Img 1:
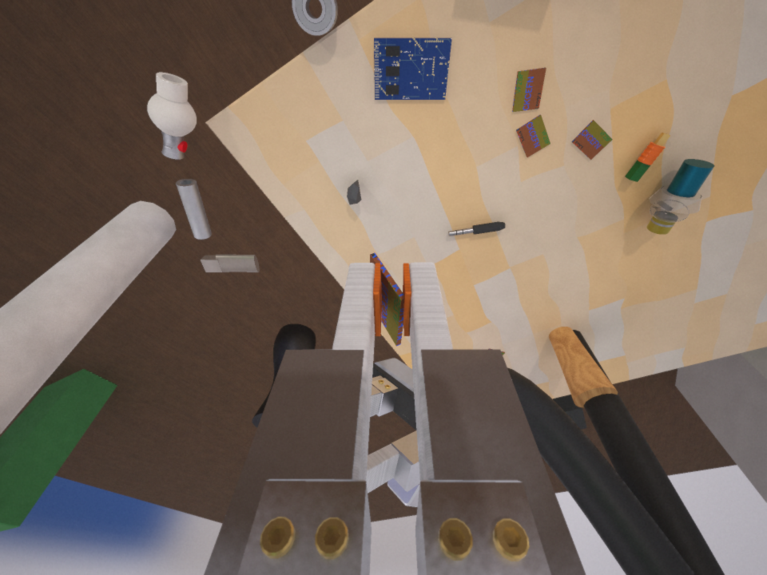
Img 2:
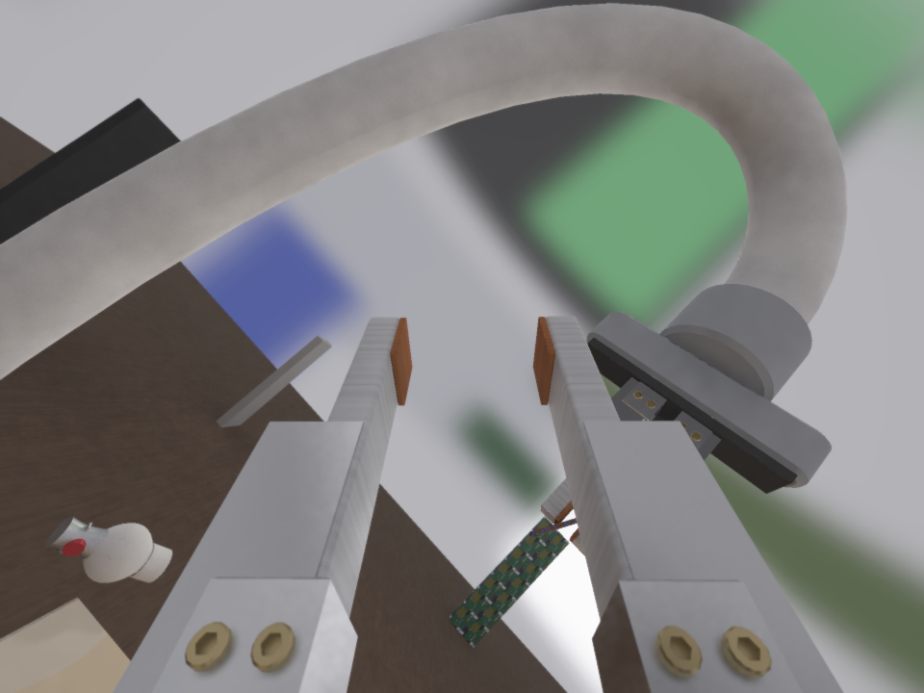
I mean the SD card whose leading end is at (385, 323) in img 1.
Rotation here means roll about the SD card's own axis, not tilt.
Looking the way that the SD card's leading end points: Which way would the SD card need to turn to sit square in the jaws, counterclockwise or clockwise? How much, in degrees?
Clockwise, 28 degrees
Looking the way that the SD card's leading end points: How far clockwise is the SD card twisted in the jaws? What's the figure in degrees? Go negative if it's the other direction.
-28
